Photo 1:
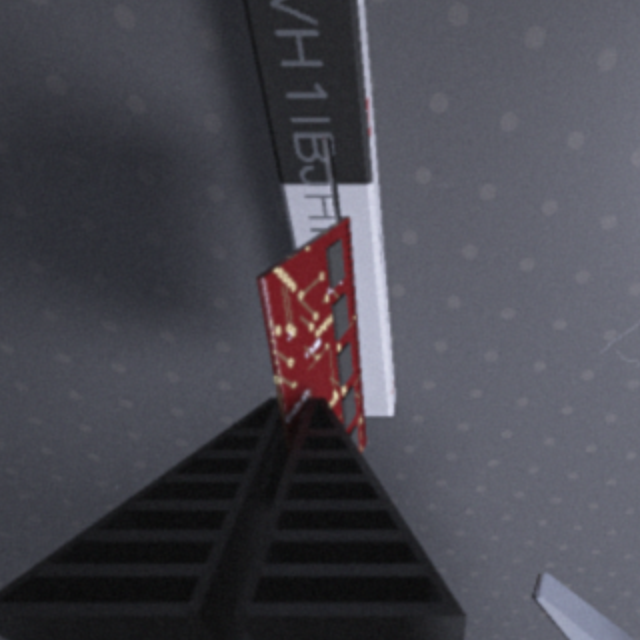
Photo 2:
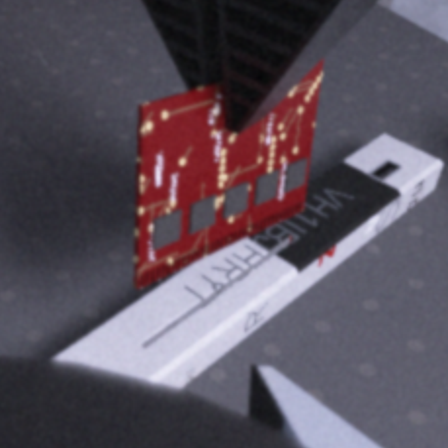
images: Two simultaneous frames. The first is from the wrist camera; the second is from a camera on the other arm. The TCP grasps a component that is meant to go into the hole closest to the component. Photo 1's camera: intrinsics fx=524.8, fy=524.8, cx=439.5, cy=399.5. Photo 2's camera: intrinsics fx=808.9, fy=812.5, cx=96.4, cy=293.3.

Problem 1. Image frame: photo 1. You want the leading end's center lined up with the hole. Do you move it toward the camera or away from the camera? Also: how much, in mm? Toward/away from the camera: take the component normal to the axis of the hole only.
toward, 9.2 mm

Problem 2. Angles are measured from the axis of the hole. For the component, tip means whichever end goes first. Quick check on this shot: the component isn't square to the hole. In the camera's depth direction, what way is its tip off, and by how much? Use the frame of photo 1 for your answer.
Away from the camera, 6.3°

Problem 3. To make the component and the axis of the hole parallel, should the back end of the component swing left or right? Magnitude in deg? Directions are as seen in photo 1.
right, 13.8°

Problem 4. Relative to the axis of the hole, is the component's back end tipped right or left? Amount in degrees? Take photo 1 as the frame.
left, 13.8°
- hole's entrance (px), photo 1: [343, 261]
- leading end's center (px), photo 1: [357, 343]
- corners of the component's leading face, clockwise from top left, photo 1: [345, 221], [351, 222], [366, 439], [362, 438]
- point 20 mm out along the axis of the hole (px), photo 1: [333, 294]
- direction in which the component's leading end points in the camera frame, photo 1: [0.20, -0.53, 0.83]
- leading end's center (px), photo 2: [226, 246]
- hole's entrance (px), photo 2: [223, 287]
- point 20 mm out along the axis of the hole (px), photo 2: [231, 238]
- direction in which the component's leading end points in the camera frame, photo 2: [0.00, 0.87, 0.49]
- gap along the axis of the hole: 28.1 mm
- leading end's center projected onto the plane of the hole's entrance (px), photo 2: [215, 315]
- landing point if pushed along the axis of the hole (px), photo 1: [367, 293]
